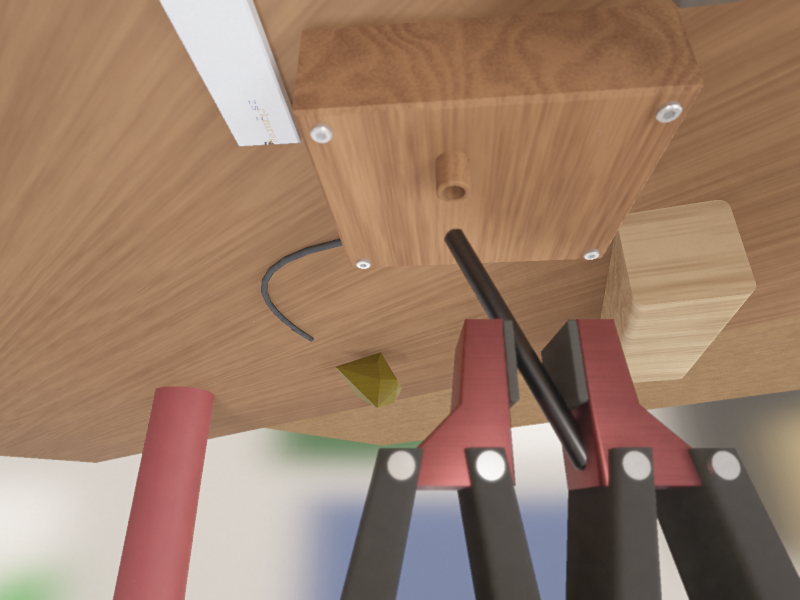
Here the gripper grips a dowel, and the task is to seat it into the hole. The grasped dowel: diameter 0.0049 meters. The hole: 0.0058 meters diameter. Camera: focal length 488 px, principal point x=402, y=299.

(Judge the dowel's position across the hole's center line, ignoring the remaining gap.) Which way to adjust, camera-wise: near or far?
Near.
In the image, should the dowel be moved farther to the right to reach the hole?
Yes
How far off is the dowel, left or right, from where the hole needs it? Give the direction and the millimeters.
1.0 mm left
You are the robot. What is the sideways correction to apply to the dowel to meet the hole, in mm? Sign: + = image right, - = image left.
+1.0 mm
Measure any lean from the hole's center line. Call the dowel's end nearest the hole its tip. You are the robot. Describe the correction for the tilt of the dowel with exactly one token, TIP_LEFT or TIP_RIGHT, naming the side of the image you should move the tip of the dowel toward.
TIP_RIGHT
